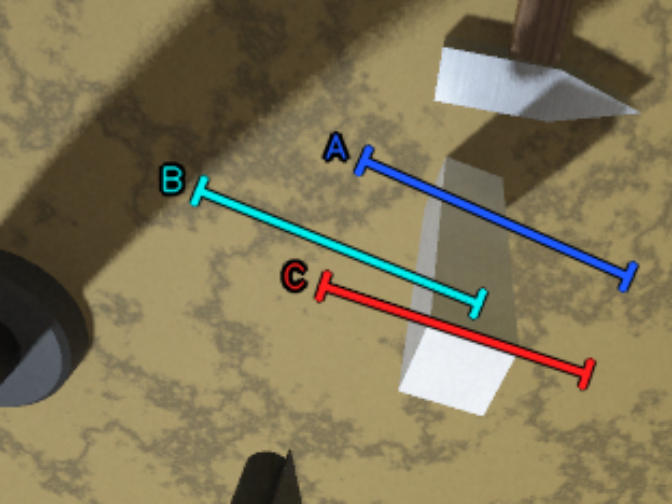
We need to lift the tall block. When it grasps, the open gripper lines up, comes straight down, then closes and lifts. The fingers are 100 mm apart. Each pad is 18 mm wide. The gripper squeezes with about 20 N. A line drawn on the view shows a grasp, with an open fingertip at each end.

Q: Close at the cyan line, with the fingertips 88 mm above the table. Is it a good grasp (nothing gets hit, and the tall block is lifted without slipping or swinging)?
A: No.
